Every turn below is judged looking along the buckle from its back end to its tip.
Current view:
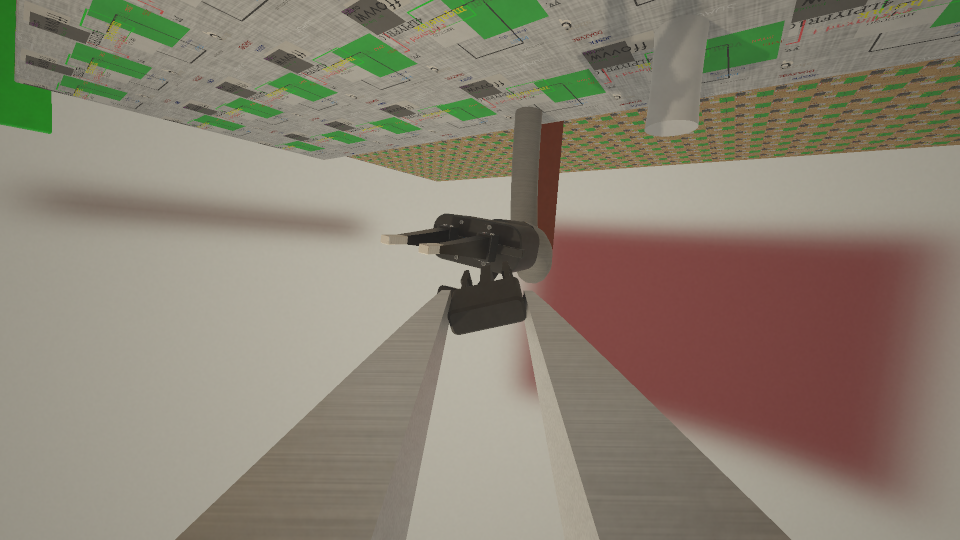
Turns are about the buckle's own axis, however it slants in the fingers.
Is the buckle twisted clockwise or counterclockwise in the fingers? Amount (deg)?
14° counterclockwise
